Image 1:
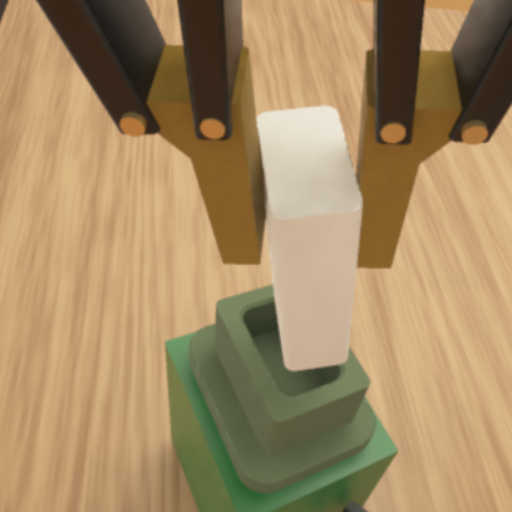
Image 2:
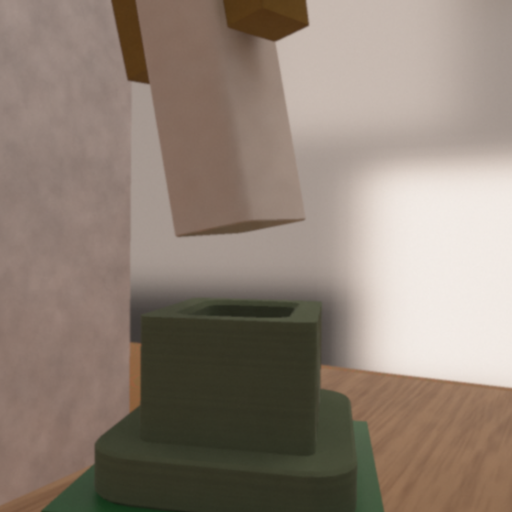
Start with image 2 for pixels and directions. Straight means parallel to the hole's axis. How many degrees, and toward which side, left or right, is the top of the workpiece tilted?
10.3 degrees, left
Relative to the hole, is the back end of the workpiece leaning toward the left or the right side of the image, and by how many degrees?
Toward the left side, 10.3 degrees
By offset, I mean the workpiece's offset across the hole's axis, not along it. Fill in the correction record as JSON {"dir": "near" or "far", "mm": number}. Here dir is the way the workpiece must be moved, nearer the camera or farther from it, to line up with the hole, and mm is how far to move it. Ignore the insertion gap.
{"dir": "far", "mm": 5.5}
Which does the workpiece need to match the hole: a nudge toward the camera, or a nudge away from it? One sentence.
It needs a nudge away from the camera.
